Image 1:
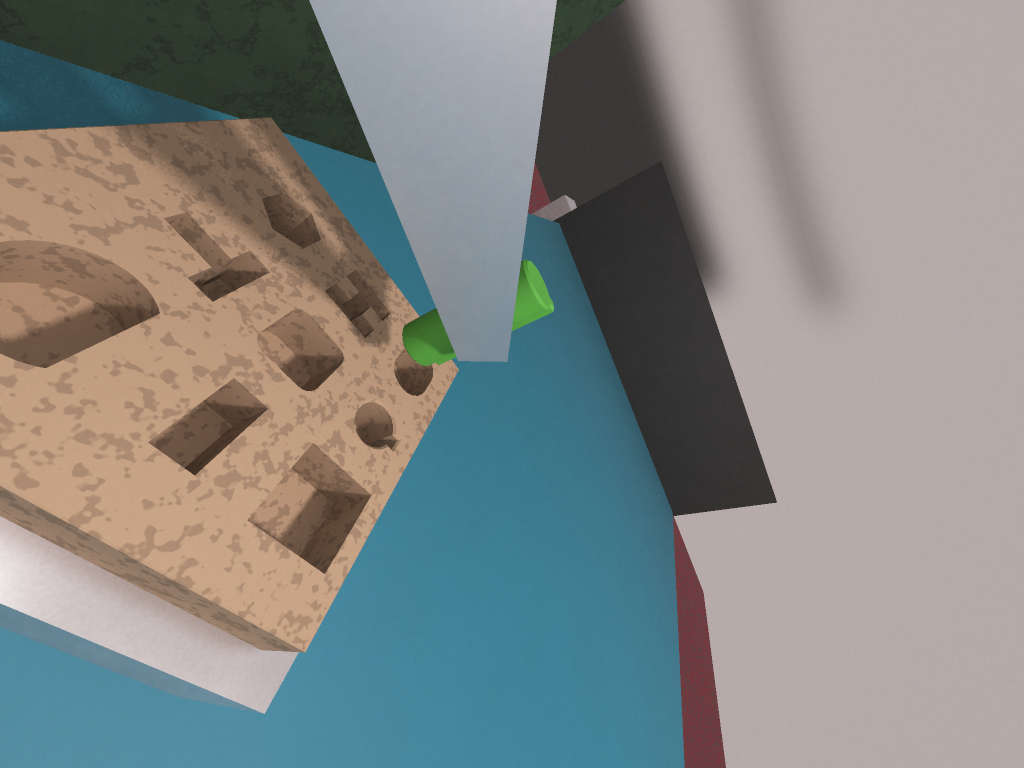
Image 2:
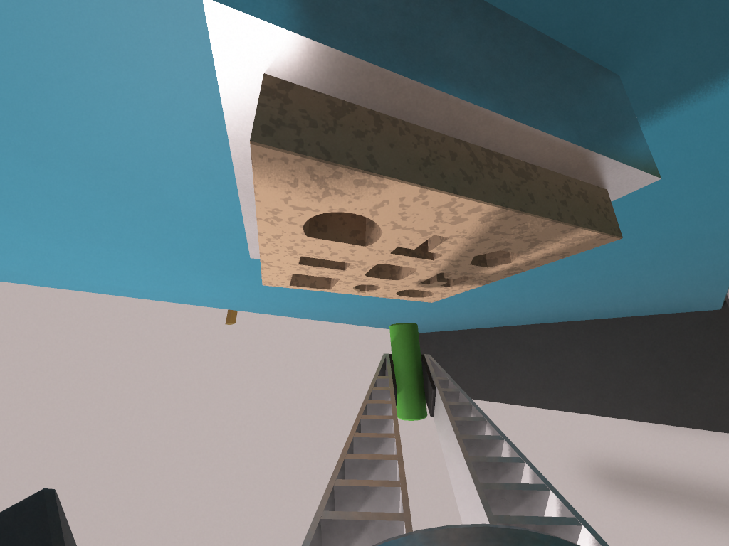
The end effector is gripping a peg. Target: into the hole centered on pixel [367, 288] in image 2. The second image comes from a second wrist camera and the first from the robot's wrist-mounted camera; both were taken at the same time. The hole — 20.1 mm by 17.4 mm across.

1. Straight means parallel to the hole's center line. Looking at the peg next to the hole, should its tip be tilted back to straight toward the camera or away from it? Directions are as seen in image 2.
Its tip should be tilted back away from the camera.
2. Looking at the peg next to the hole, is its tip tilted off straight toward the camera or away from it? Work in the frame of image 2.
Its tip is tilted off toward the camera.
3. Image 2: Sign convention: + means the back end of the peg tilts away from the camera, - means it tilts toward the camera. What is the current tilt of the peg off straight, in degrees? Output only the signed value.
+2
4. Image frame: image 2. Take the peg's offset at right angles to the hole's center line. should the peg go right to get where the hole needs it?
no
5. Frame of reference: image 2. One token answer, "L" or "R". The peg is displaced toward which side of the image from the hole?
R
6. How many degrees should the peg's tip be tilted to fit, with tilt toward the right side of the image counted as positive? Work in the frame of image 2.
4°
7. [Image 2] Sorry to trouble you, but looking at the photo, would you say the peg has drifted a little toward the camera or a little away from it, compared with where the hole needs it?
toward
